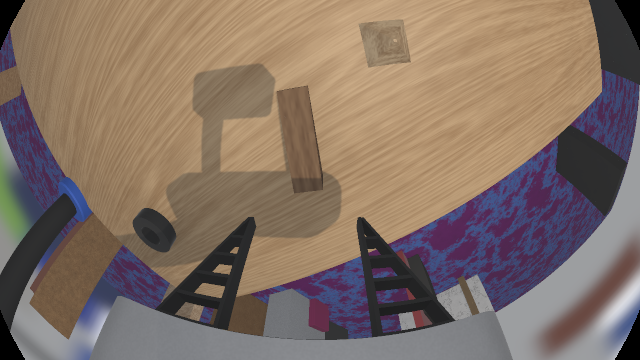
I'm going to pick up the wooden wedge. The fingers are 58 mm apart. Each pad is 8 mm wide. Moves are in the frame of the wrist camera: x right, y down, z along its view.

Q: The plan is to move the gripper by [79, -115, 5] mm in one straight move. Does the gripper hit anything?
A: Yes.

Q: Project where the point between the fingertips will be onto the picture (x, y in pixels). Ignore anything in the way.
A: [418, 52]

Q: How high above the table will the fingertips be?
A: 7 mm

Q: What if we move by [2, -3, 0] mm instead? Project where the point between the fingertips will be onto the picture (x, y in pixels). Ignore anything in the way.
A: [308, 217]

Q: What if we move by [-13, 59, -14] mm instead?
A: [283, 322]
